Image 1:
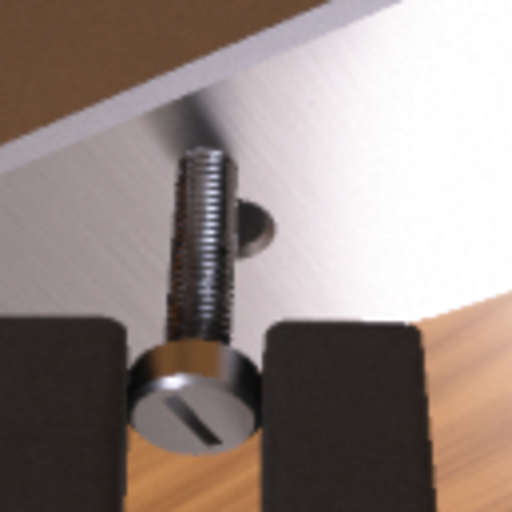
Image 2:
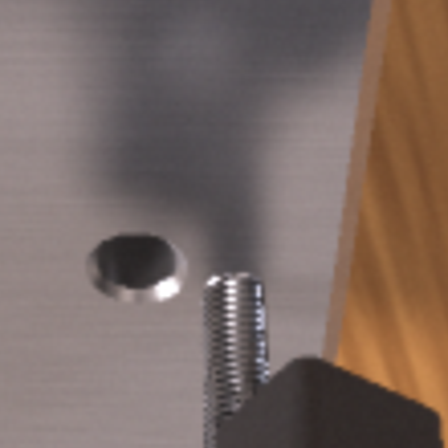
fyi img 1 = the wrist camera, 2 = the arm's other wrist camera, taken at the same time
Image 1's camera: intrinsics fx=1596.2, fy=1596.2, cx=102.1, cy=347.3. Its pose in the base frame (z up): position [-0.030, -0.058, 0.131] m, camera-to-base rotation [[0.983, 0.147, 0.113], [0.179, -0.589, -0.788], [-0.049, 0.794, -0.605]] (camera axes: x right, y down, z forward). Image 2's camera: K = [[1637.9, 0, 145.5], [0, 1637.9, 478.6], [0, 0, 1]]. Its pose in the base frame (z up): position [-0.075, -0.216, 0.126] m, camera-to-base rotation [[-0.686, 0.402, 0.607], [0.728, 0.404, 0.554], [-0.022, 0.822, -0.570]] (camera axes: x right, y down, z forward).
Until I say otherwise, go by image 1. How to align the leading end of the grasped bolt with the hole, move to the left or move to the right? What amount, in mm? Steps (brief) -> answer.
Tip at (207, 168), hole at (228, 230)
Gap along the axis ≈ 0.2 mm
Pushed straight in, it lands at (207, 166)
Its miss has a component of 21.4 px to the left
Scale that way ≈ 12.46 px/mm
Offset = 21.4 / 12.46 = 1.7 mm
Final answer: Right, 1.7 mm
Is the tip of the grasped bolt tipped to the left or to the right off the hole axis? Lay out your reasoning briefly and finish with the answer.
Tip at (207, 168)
20 mm back along its center line: (195, 372)
If it were straight, that would be at (205, 372)
The difference has a component of 9.3 px to the left
At about 14.12 px/mm, that's 9.3 / 14.12 = 0.7 mm
Its back end leans asin(0.7 / 20) = 2° that way, so its tip points to the right
Final answer: Right
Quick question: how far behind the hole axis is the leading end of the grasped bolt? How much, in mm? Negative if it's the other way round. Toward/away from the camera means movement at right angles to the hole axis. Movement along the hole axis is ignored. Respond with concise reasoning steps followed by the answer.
Image 1: tip at (207, 168), hole at (228, 230)
Image 2: tip at (233, 292), hole at (136, 268)
Let g be the gap along the axis, d the offset away from image 1's camera, and s the offset to the right in image 1
s ≈ -1.7 mm
In image 1 it looks -4.9 mm out along the axis: 0.75 g + 0.66 d + 0.01 s = -4.9
In image 2 it looks 1.6 mm out along the axis: 0.74 g - 0.32 d + 0.59 s = 1.6
Solving: g = 0.2 mm, d = -7.6 mm
Final answer: -7.6
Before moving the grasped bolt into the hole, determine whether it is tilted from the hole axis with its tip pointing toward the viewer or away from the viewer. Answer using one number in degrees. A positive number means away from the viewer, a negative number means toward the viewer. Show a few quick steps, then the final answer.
Tip at (207, 168)
20 mm back along its center line: (195, 372)
If it were straight, that would be at (205, 372)
The difference has a component of 0.2 px away from the viewer
At about 8.38 px/mm, that's 0.2 / 8.38 = 0.0 mm
Its back end leans asin(0.0 / 20) = 0° that way
Final answer: 0
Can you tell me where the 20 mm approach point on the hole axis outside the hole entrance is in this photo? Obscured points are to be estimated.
(228, 430)
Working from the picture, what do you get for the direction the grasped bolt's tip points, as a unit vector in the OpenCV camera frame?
[0.08, -0.79, 0.60]
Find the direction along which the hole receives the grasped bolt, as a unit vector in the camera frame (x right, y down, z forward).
[0.05, -0.79, 0.61]
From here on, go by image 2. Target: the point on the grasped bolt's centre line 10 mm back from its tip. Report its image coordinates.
(237, 394)
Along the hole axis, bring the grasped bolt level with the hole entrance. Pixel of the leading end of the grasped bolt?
(233, 290)
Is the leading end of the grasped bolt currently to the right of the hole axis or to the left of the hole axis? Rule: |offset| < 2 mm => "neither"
Right
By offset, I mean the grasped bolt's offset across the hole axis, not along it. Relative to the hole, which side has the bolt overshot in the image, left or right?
Right
